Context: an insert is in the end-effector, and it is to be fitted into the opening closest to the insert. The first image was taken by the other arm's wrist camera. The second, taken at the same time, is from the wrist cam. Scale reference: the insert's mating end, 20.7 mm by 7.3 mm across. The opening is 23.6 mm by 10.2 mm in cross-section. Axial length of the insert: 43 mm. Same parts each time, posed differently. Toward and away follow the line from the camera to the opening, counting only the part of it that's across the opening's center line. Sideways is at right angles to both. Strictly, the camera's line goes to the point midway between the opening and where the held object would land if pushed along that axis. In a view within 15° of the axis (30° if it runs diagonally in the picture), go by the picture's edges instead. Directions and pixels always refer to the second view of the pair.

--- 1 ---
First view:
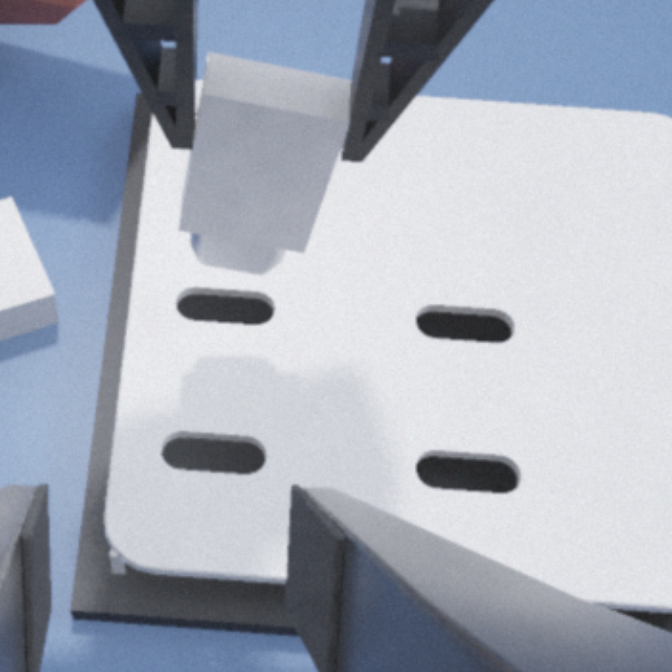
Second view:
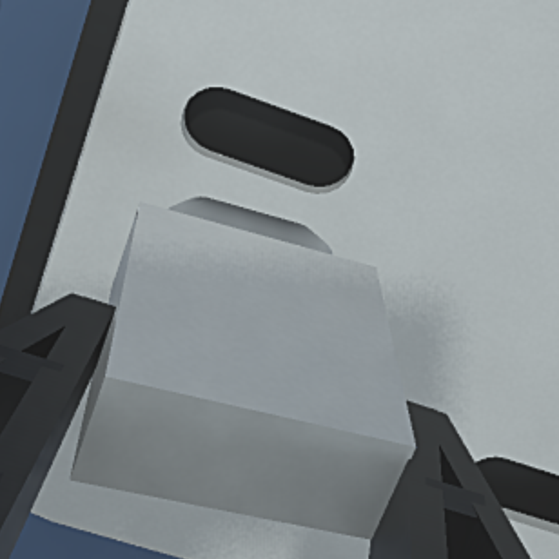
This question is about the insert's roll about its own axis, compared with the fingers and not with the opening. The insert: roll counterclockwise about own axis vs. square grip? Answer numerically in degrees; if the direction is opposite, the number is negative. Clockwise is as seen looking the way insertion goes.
0
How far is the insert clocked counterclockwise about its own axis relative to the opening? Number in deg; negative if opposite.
0
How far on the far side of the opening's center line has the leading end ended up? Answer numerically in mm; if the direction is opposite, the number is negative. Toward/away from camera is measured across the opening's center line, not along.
4.3
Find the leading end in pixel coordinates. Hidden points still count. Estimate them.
(246, 232)

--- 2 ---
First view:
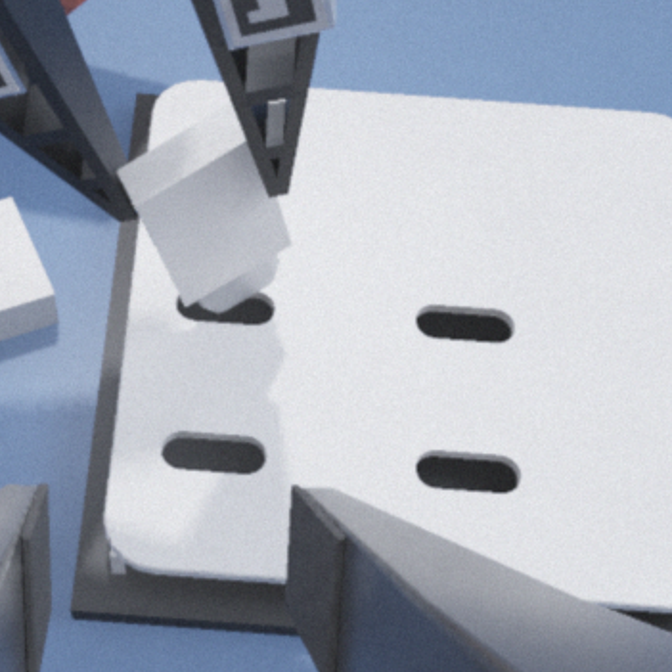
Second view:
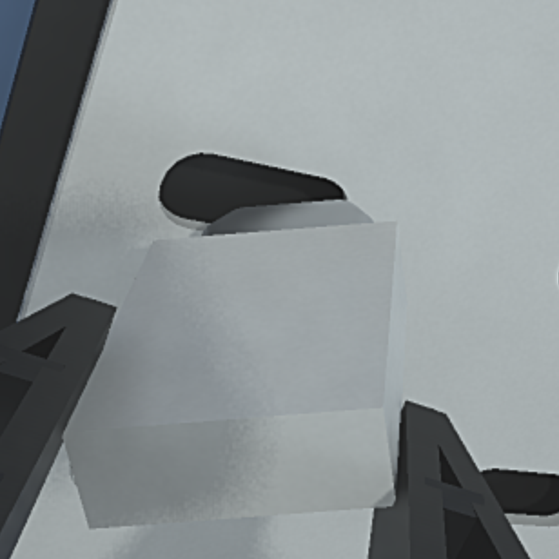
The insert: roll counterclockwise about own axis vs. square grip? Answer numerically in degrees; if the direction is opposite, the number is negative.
27
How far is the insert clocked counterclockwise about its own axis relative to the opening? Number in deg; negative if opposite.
27
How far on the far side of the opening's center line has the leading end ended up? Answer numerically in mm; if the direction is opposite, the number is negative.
1.7
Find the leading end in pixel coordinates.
(293, 225)

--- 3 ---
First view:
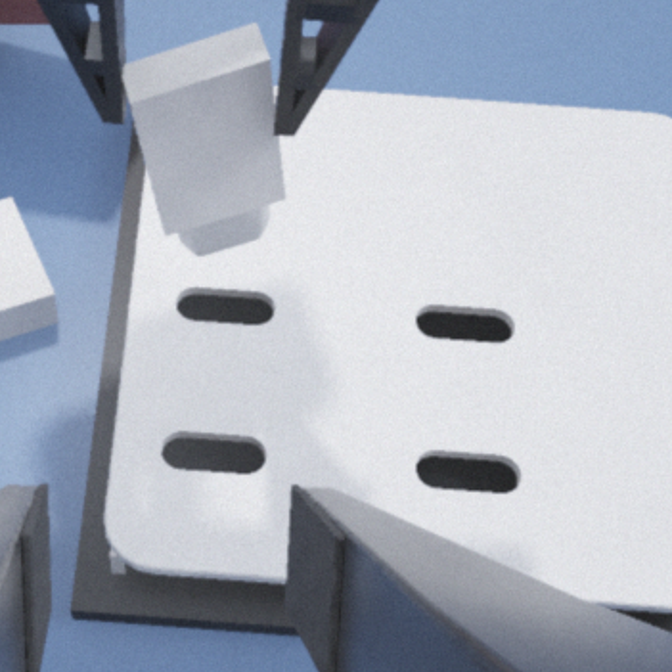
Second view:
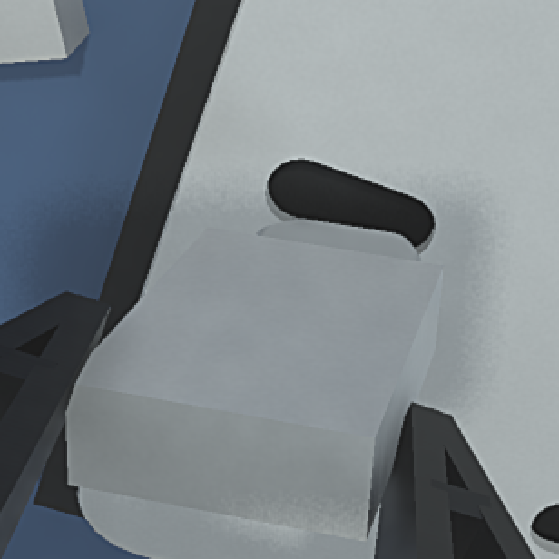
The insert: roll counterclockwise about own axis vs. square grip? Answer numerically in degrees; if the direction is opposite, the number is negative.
17
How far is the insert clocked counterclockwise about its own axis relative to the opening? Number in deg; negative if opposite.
17
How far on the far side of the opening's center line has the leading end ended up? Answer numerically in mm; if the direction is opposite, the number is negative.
-3.9
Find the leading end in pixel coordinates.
(346, 248)

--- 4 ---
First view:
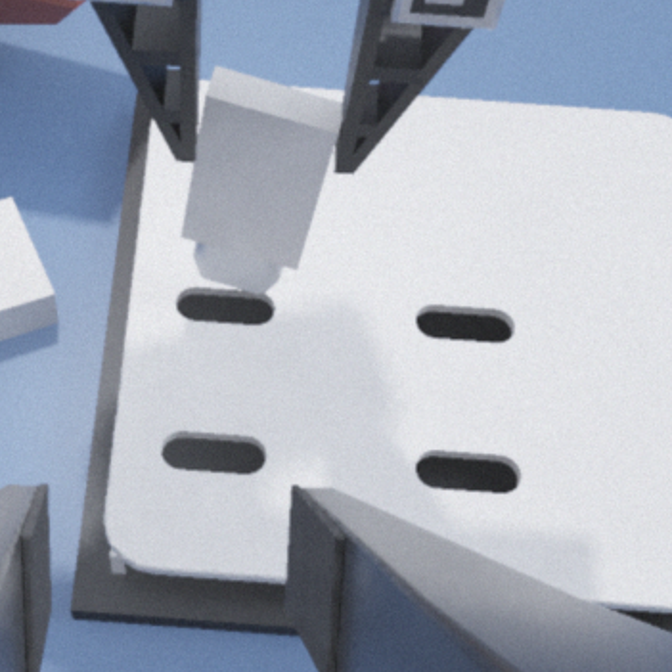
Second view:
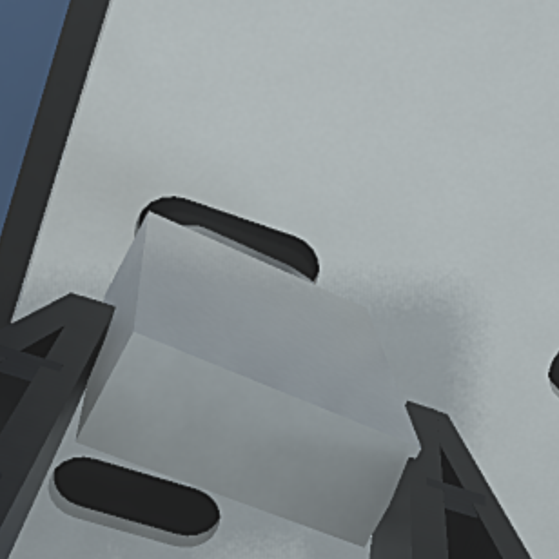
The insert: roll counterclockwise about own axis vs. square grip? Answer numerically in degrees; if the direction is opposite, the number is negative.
-8
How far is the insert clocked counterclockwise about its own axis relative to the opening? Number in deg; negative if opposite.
-8
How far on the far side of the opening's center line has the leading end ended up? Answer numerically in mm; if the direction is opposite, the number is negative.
-1.8
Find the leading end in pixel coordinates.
(236, 268)
